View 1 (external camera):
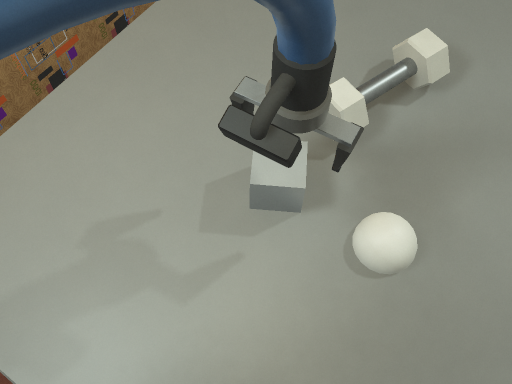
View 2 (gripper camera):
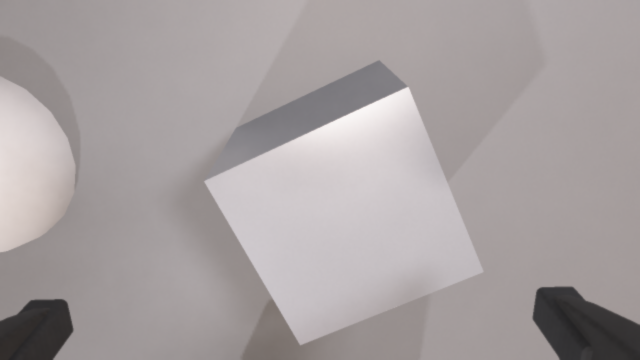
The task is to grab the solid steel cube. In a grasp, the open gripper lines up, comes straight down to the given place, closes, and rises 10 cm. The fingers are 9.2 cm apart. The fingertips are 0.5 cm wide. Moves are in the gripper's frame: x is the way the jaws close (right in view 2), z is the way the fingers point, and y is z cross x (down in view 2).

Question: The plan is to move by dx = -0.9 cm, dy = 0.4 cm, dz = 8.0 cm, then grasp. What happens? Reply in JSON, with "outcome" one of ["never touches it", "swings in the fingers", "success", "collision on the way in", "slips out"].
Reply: {"outcome": "collision on the way in"}

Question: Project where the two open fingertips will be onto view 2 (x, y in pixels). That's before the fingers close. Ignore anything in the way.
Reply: [152, 189] and [413, 183]

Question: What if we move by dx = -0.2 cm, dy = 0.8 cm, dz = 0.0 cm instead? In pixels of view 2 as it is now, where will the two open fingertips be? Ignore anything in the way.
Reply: [67, 347] and [517, 335]

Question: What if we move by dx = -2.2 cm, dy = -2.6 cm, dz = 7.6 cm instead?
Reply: [95, 108] and [379, 101]

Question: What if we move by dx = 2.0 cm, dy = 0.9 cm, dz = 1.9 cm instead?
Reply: [197, 296] and [577, 287]
